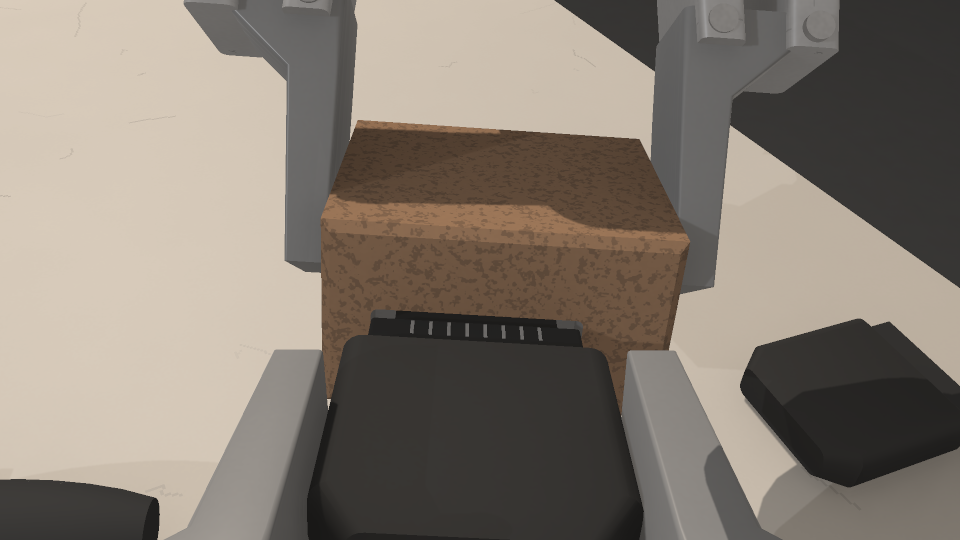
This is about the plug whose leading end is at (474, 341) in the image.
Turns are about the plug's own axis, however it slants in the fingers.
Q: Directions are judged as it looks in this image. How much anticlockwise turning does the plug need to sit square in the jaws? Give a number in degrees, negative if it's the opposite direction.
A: 4
